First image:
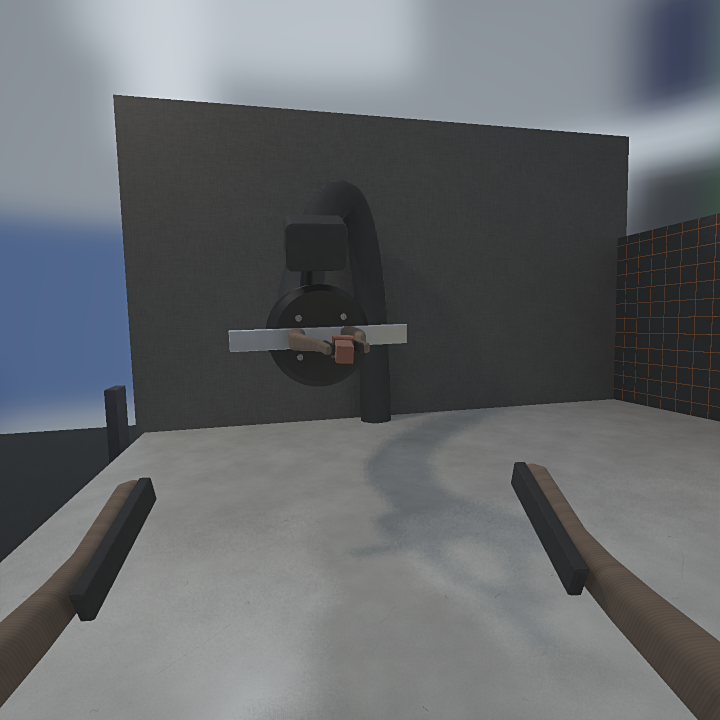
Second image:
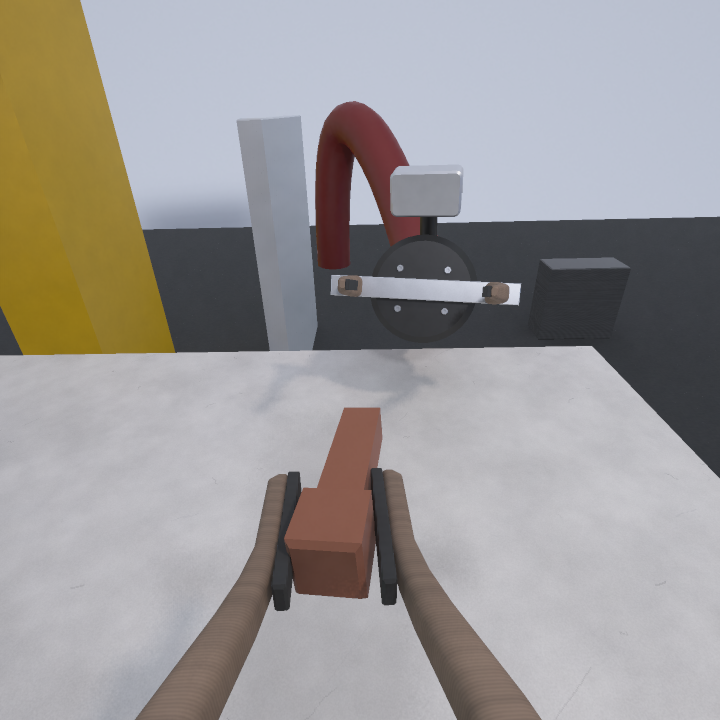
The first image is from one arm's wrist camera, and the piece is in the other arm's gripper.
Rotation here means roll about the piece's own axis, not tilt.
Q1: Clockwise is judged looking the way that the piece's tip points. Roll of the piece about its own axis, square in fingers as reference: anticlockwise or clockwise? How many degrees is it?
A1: Anticlockwise, 4 degrees
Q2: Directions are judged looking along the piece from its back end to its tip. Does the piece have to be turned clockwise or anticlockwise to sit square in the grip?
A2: Clockwise
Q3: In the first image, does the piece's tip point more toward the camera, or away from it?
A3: Toward
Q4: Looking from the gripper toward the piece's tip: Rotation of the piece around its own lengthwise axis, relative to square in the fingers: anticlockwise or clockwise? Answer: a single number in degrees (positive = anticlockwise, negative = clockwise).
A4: 4
